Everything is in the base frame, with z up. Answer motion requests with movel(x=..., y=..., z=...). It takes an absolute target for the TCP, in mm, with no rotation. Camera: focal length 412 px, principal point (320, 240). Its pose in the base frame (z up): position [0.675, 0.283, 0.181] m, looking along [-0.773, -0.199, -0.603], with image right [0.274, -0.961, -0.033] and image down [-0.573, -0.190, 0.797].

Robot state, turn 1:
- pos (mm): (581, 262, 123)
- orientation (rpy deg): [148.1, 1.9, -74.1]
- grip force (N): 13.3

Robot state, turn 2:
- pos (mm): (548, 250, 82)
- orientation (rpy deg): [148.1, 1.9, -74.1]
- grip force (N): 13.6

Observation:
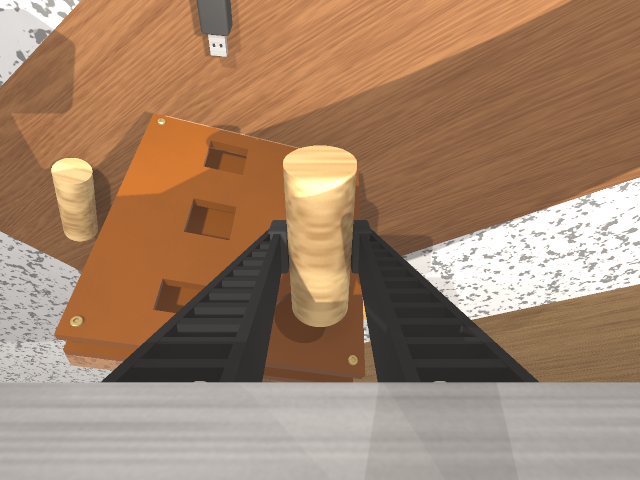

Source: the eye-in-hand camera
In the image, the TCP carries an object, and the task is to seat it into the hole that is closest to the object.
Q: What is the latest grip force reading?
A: 13.6 N
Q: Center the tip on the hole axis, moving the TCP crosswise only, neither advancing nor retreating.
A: movel(x=548, y=256, z=85)
